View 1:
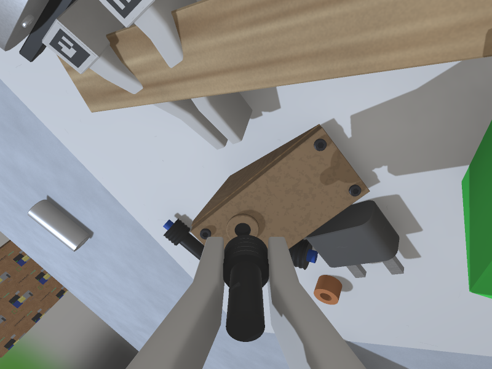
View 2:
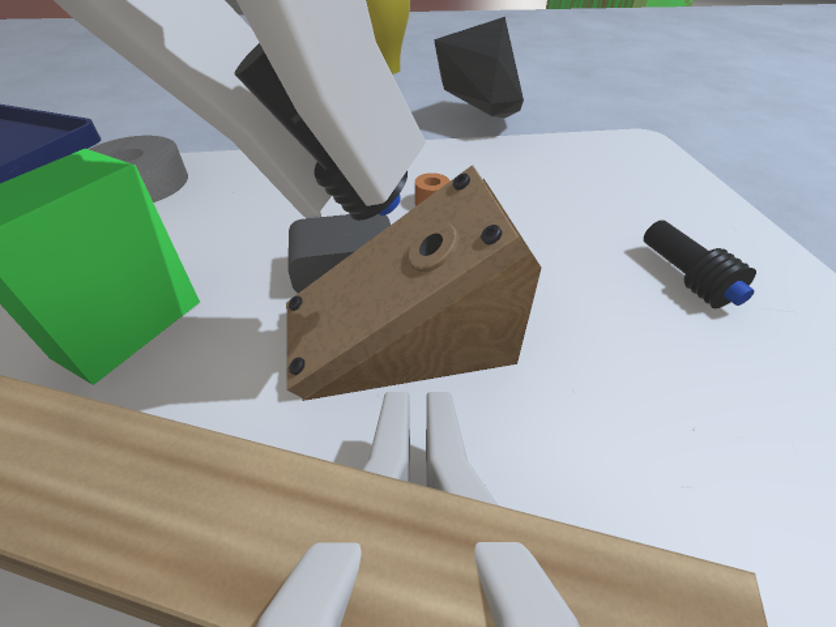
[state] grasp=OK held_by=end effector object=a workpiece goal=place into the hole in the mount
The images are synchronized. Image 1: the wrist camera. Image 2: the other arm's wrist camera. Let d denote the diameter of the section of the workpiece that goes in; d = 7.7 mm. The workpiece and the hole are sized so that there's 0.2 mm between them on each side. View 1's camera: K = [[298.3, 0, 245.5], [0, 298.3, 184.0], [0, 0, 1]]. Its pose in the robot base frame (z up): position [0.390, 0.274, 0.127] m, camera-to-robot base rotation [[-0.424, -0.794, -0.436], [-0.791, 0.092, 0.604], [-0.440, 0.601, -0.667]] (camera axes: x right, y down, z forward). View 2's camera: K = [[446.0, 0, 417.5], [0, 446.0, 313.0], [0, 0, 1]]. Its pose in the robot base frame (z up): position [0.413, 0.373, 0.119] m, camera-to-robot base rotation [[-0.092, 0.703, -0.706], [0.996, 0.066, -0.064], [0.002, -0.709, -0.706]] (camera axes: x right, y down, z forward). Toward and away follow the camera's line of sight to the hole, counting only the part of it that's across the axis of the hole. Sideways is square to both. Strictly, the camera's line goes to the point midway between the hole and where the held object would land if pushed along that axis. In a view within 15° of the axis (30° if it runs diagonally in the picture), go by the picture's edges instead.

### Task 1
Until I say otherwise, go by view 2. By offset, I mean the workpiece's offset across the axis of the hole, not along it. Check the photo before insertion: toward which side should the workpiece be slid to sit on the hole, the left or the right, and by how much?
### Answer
The right, 1 mm
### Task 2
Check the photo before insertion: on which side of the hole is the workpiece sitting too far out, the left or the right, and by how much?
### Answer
The left, 1 mm
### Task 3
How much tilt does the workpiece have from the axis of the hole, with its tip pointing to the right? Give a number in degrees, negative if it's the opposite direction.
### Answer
-0.7
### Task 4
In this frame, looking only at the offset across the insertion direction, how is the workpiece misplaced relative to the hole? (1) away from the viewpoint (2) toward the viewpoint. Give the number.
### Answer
1
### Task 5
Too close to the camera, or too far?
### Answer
Too far.
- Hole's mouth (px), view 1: (242, 230)
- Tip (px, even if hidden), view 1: (246, 248)
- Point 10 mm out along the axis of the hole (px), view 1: (242, 240)
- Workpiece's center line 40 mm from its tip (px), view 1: (245, 315)
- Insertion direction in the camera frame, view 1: [0.00, -0.31, 0.95]
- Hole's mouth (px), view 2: (430, 244)
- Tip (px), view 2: (389, 204)
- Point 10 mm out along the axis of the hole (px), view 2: (411, 222)
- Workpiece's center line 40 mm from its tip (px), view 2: (272, 73)
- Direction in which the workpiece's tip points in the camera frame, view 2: [0.55, 0.51, 0.66]
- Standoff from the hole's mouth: 1.8 cm
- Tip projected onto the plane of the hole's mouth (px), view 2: (426, 245)
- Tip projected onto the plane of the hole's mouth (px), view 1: (246, 230)
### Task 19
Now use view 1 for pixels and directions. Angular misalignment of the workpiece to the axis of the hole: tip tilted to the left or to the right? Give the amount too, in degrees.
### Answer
Right, 0.3 deg
